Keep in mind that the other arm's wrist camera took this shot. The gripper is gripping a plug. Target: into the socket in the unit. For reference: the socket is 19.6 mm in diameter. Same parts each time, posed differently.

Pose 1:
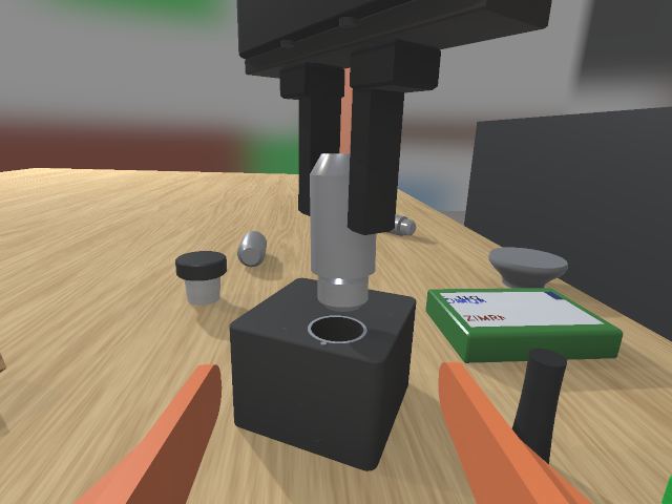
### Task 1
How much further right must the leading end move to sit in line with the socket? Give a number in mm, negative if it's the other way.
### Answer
-1.7
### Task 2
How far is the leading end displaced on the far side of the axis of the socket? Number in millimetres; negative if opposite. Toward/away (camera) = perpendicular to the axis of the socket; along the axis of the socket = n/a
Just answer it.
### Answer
4.9
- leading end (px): (342, 305)

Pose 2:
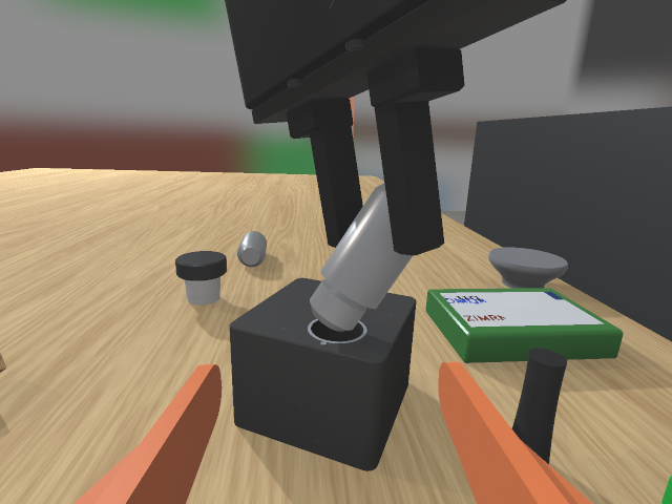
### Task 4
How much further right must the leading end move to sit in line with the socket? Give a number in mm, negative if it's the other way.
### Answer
3.6
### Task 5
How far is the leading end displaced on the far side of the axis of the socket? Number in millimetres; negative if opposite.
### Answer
-2.7
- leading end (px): (327, 319)

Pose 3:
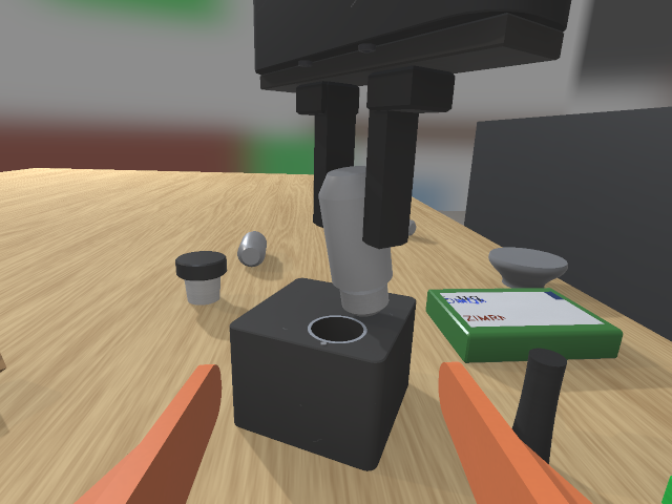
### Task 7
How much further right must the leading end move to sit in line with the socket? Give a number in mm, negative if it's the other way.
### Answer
-10.7
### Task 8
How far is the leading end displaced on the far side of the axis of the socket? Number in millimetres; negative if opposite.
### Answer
14.3
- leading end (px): (365, 307)

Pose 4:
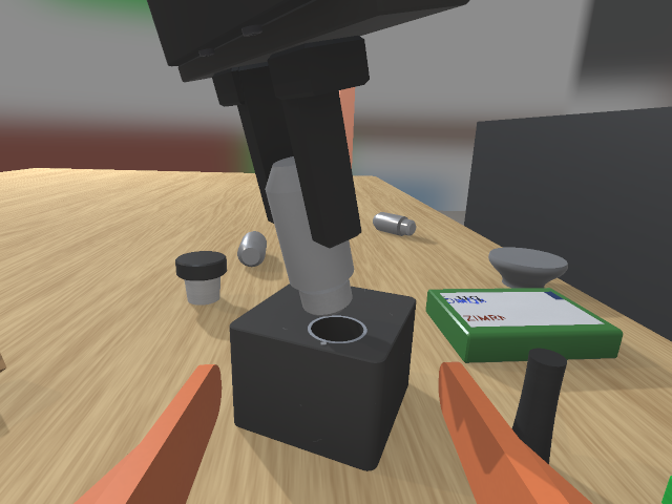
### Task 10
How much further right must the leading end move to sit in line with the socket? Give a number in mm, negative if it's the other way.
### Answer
3.4
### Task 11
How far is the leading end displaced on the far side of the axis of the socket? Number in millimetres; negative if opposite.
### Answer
3.6
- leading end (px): (328, 306)

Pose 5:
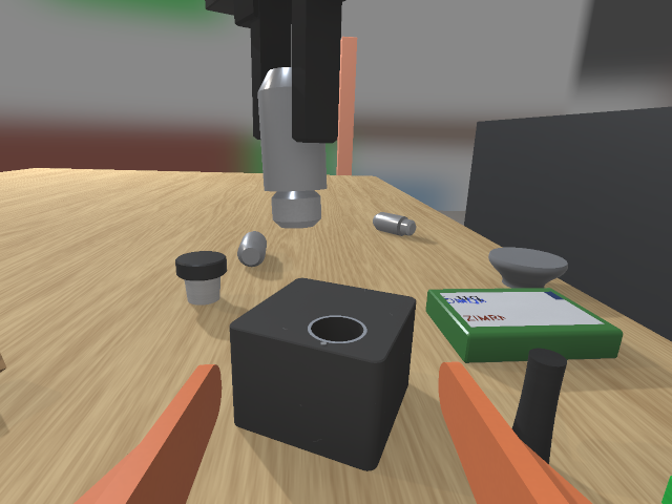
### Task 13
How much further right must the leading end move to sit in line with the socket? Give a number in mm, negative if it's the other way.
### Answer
15.8
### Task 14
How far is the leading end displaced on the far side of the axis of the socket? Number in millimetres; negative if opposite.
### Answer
17.8
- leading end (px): (297, 225)

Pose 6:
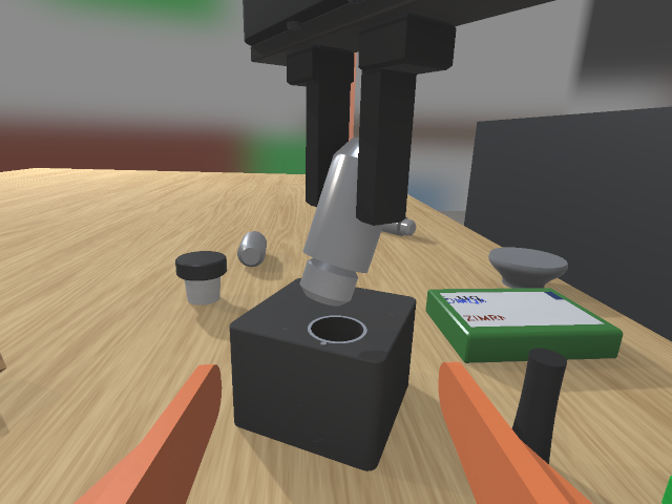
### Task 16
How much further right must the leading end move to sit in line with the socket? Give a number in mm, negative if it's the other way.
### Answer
5.5
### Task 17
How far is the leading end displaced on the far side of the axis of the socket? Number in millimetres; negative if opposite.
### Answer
-3.8
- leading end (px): (322, 298)

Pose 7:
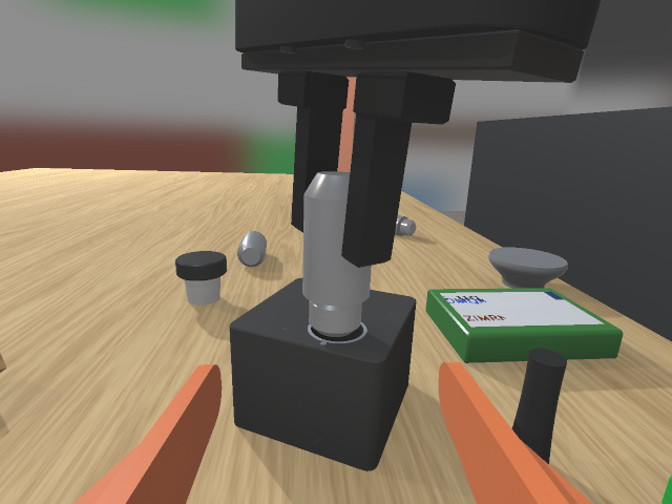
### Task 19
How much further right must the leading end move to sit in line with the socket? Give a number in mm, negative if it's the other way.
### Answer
1.0
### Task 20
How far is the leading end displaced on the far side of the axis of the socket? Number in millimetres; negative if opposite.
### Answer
-2.5
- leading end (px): (334, 328)

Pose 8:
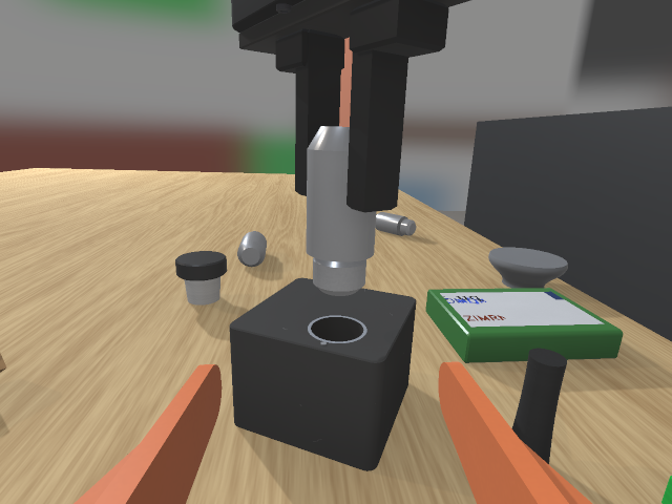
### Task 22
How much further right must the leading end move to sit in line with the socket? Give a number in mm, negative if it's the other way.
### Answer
0.0
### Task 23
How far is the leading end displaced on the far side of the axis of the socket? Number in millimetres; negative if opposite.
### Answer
0.0
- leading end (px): (338, 288)
